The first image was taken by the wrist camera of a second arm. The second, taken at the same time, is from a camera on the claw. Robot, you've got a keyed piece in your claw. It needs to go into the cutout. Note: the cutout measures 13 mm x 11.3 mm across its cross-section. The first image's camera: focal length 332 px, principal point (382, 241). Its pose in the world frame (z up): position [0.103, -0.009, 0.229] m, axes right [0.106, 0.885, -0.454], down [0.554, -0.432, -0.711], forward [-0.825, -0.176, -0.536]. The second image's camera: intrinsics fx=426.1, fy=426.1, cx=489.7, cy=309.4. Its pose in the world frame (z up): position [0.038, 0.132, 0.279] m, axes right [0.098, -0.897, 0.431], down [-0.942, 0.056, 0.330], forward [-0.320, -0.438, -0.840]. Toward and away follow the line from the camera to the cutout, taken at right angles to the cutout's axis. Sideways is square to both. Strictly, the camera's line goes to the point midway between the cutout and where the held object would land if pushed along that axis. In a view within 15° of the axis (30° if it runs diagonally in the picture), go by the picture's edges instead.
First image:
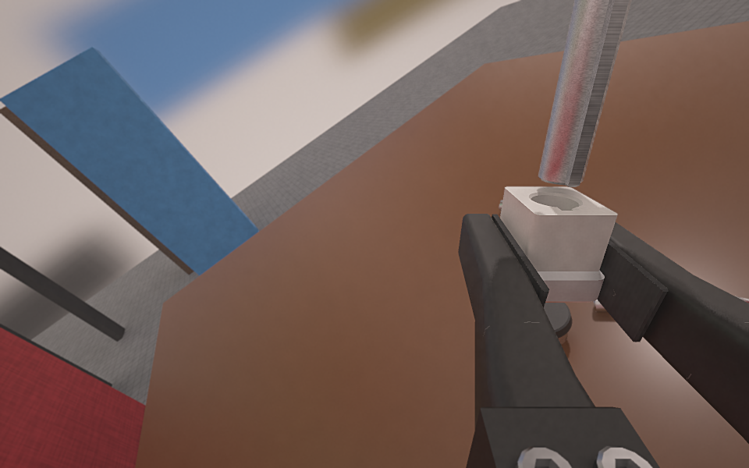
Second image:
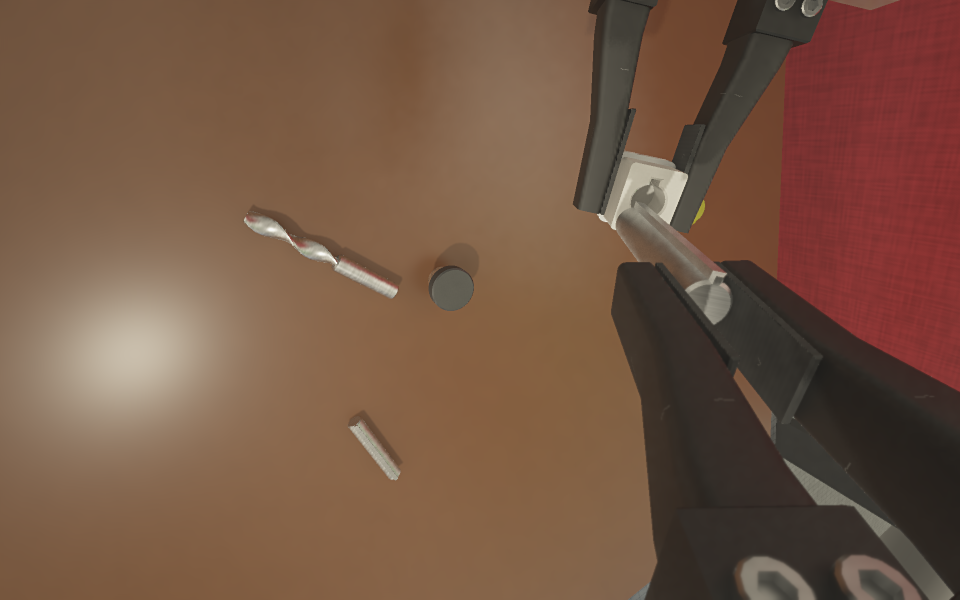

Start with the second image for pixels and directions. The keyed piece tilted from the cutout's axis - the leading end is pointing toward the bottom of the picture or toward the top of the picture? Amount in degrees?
0°
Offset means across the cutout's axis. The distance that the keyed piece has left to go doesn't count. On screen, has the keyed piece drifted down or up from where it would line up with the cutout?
Down
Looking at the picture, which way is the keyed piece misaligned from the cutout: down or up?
Down
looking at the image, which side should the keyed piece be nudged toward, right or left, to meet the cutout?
right
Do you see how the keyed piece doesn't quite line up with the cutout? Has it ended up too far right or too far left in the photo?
It's ended up too far left.
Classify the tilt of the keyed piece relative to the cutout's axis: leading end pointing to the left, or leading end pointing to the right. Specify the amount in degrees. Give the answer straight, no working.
0°
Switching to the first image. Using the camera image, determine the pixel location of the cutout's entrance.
(555, 199)
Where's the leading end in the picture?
(559, 180)
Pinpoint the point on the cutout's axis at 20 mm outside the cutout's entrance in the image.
(574, 116)
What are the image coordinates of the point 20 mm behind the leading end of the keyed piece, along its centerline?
(578, 100)
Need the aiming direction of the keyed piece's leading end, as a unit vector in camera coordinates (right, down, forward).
[0.00, 0.90, 0.43]
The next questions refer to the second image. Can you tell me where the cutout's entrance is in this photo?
(648, 202)
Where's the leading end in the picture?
(631, 223)
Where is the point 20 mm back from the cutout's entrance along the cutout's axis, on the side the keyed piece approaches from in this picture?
(667, 217)
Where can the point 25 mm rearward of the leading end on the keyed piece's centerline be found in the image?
(652, 246)
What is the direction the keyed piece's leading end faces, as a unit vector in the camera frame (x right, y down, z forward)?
[0.06, -0.45, 0.89]
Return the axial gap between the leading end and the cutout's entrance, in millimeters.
3.0 mm
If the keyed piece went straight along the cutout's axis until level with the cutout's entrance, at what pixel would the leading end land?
(629, 220)
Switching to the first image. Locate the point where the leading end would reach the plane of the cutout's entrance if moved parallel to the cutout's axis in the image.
(556, 190)
